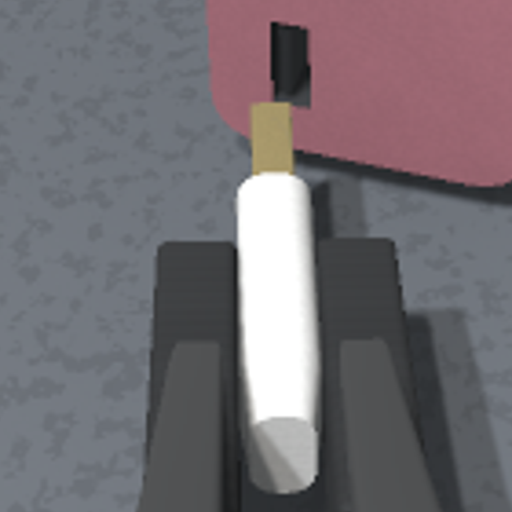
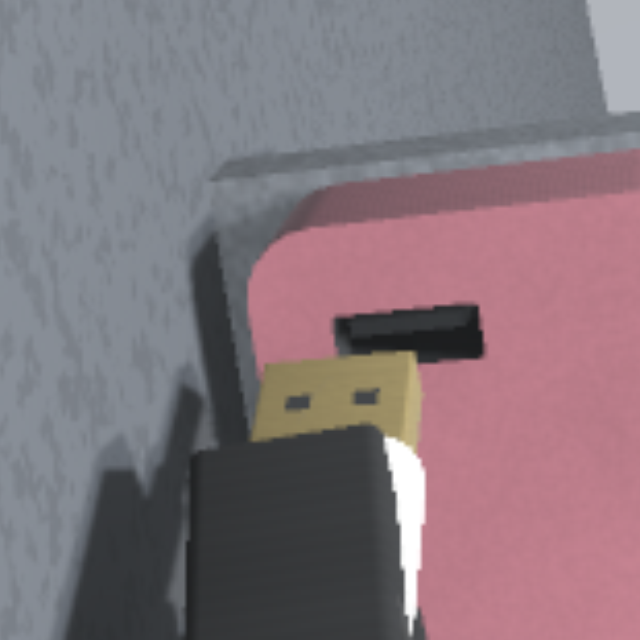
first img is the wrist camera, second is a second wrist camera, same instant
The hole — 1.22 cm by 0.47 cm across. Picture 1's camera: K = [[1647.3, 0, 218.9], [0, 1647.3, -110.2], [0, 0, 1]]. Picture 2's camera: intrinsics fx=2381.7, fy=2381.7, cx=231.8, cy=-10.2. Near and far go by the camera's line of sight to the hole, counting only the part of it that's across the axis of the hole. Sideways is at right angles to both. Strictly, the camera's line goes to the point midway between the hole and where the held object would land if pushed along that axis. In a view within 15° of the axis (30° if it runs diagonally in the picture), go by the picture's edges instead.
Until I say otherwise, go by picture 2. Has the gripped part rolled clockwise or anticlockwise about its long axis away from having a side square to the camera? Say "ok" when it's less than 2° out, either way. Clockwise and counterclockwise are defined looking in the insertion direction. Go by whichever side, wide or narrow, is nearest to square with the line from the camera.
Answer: anticlockwise
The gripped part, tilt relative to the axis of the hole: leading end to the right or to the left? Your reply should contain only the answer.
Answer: left
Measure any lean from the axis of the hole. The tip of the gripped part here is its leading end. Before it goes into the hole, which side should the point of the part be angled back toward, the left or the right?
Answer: It should be angled back toward the right.
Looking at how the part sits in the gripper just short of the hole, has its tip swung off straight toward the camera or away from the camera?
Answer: Its tip has swung 16° toward the camera.
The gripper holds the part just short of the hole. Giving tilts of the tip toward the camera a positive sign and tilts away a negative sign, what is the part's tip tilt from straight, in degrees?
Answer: +16°
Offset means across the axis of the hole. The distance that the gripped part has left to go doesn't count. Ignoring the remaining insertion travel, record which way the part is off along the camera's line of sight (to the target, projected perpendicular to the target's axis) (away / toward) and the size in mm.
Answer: Away, 2.3 mm
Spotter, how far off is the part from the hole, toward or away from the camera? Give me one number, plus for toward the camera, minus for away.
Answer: -2.3 mm
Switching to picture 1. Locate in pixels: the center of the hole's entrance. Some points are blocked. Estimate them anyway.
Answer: (290,65)
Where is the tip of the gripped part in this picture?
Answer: (271,141)
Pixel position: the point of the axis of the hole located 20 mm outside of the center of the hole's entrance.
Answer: (235,182)
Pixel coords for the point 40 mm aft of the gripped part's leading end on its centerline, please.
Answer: (282,436)
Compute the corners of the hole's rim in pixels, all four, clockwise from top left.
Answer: (269,21), (309,28), (310,109), (272,102)
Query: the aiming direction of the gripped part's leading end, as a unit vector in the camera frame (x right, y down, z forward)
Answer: [0.00, -0.56, 0.83]
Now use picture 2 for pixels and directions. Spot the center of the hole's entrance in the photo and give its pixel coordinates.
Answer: (408,337)
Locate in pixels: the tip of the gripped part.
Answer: (343,378)
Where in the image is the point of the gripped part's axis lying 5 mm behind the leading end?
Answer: (337,417)
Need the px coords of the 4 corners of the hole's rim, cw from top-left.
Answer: (330,317), (477,301), (486,357), (339,372)
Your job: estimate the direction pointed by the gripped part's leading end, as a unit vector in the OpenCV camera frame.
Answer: [0.13, -0.47, 0.87]
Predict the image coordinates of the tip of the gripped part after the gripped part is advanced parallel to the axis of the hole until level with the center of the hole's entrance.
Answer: (358,345)
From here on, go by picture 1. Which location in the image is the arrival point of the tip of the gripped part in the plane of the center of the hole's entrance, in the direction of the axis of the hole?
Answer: (292,93)
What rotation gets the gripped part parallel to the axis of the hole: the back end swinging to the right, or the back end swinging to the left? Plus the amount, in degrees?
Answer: left, 18°
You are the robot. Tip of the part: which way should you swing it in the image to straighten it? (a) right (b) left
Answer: a
